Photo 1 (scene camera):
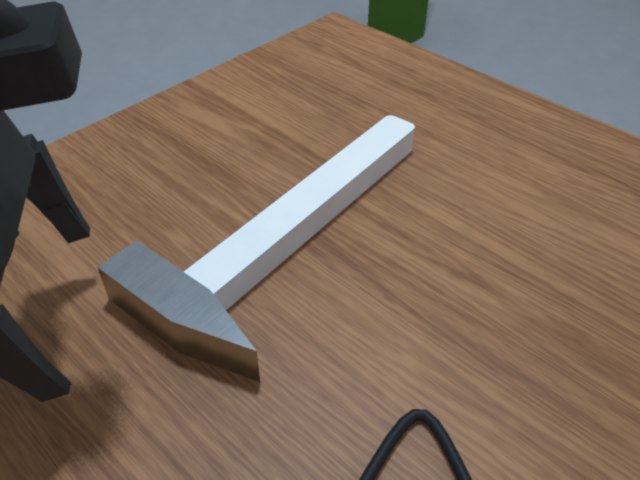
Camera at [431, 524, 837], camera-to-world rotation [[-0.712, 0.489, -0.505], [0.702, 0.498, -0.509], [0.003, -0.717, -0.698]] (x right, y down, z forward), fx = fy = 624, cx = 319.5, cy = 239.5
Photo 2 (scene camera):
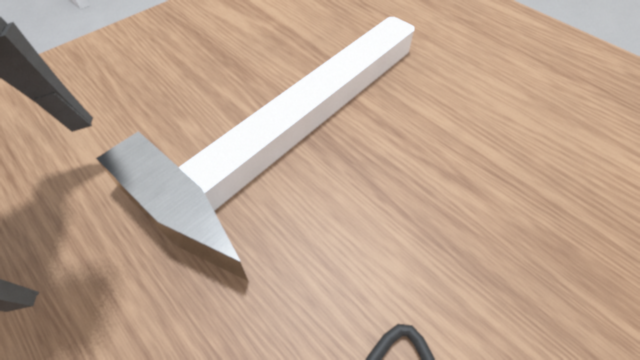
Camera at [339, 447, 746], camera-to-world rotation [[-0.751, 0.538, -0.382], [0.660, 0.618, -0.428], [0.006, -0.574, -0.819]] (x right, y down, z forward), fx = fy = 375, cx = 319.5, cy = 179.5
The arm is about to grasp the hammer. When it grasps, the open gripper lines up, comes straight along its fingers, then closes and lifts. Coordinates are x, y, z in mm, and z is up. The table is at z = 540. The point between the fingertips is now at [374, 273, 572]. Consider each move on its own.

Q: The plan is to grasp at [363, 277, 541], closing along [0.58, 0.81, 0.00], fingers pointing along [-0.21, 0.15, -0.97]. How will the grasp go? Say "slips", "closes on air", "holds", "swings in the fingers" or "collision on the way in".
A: collision on the way in

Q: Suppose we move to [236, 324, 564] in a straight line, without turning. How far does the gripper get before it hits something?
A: About 77 mm
